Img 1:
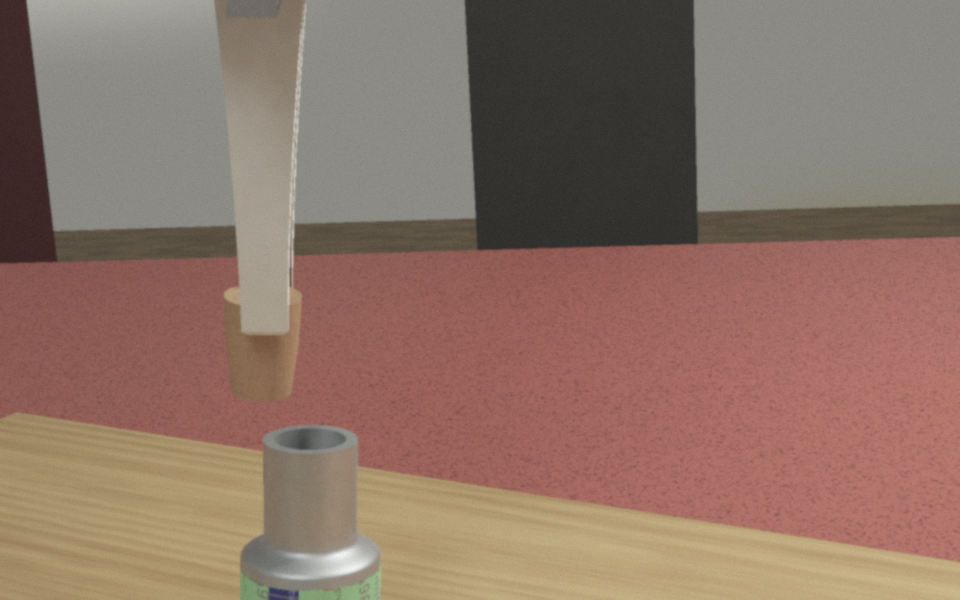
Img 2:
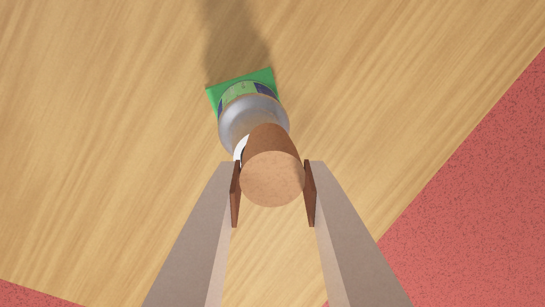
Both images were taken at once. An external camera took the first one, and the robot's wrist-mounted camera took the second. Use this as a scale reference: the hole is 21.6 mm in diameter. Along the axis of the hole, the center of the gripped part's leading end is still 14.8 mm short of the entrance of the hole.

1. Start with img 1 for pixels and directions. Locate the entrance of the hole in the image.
[310, 438]

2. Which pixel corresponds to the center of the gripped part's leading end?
[261, 390]

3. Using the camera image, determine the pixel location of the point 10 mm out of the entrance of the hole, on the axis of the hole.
[310, 406]

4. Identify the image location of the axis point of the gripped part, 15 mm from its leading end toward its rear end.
[262, 343]

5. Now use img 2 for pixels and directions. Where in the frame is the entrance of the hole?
[262, 157]

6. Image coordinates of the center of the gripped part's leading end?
[268, 142]

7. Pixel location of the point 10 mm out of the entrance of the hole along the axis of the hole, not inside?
[265, 167]

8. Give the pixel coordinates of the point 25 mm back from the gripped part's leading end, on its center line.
[271, 173]

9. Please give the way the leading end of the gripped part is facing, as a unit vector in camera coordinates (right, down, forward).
[-0.06, -0.46, 0.88]

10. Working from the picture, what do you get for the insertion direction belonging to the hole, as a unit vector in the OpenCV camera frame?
[-0.16, -0.43, 0.89]

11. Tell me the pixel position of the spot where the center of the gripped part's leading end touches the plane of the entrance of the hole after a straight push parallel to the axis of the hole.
[263, 129]

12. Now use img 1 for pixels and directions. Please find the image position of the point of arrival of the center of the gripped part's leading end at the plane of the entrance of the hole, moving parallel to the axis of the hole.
[261, 438]

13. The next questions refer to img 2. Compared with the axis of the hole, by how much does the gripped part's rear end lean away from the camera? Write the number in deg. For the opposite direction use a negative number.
0

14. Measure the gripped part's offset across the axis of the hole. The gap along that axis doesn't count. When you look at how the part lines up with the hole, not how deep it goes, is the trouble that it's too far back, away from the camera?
No

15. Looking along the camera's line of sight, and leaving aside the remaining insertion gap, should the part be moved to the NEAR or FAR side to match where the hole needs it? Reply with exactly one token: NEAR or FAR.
FAR
